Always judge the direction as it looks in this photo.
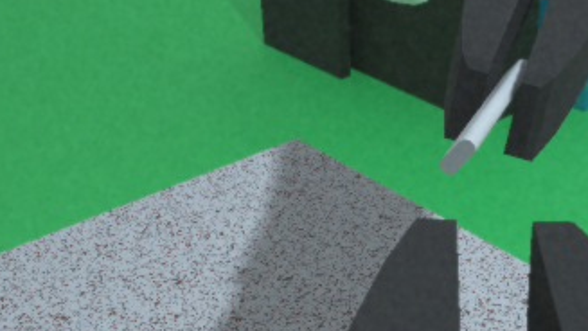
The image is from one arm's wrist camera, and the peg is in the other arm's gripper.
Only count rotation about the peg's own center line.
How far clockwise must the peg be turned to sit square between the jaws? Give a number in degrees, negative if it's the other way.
-28
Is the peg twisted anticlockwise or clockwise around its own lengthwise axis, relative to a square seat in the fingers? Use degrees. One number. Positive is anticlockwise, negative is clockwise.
-28
